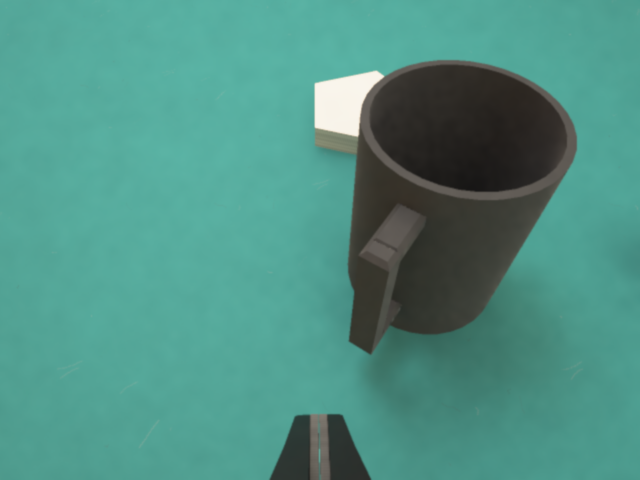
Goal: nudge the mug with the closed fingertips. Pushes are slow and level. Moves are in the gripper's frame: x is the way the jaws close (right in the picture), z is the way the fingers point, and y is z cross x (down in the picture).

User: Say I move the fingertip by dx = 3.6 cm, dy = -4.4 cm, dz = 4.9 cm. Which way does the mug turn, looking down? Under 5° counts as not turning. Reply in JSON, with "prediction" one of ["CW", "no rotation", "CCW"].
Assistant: {"prediction": "no rotation"}

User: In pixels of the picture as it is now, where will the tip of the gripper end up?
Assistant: (409, 239)

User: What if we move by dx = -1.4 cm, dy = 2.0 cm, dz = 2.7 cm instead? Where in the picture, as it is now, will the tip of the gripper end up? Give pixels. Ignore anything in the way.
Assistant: (281, 427)

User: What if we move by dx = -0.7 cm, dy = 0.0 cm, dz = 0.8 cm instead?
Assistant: (296, 404)

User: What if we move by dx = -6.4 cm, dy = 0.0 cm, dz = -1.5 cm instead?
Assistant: (77, 458)

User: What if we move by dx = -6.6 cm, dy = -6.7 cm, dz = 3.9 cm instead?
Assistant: (126, 186)

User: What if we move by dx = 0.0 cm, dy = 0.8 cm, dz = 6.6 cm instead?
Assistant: (318, 347)

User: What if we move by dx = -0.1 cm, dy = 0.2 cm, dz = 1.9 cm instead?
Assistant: (316, 391)

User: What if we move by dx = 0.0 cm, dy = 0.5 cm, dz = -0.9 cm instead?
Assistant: (319, 453)
